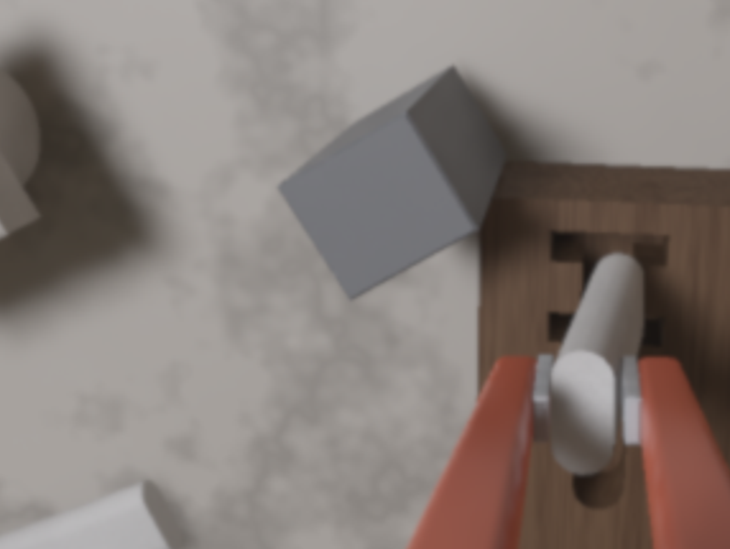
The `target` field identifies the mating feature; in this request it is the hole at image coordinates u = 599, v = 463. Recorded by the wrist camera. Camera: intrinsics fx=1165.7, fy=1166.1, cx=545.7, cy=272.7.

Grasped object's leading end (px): (618, 303)
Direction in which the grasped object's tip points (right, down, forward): [0.16, -0.28, 0.95]
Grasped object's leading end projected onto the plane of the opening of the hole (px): (617, 291)
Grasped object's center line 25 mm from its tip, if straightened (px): (621, 347)

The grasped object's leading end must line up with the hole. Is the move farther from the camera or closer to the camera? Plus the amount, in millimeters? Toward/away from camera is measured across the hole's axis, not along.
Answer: 38.0 mm farther

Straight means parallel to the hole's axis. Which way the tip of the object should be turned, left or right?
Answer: It should be turned to the left.

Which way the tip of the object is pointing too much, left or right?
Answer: It points too much to the right.

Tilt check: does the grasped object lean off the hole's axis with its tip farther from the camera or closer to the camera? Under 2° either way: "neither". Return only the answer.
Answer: neither

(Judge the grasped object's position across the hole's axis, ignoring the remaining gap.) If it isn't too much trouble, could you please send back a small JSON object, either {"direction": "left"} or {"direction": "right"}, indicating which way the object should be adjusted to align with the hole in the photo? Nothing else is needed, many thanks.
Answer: {"direction": "left"}

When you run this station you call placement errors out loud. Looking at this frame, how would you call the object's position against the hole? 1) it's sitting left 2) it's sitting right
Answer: 2
